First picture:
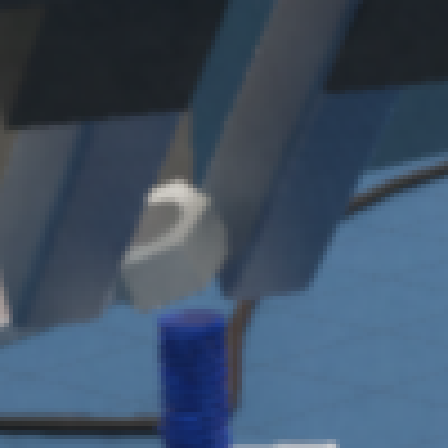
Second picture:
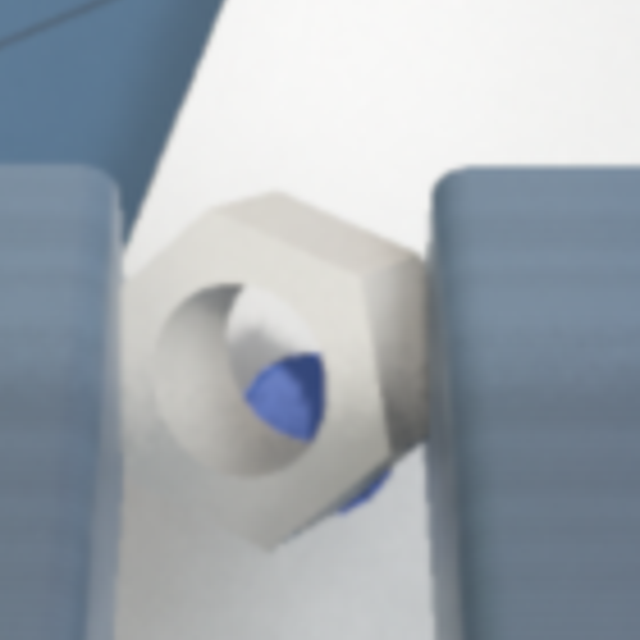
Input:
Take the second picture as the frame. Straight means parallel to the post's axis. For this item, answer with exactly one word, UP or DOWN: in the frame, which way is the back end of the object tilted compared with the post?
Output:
DOWN
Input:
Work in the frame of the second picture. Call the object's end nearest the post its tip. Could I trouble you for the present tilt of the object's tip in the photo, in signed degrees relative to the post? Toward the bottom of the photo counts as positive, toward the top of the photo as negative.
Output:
-10.9°
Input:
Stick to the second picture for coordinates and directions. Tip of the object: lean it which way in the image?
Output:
Left
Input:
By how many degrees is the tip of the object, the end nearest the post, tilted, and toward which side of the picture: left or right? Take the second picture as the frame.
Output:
26.7° to the right
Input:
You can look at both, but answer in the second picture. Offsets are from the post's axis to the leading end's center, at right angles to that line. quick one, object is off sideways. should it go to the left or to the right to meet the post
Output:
to the right
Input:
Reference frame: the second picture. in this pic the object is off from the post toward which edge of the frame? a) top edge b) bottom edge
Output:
a
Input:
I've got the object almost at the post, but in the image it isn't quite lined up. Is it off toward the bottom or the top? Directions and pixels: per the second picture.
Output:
top
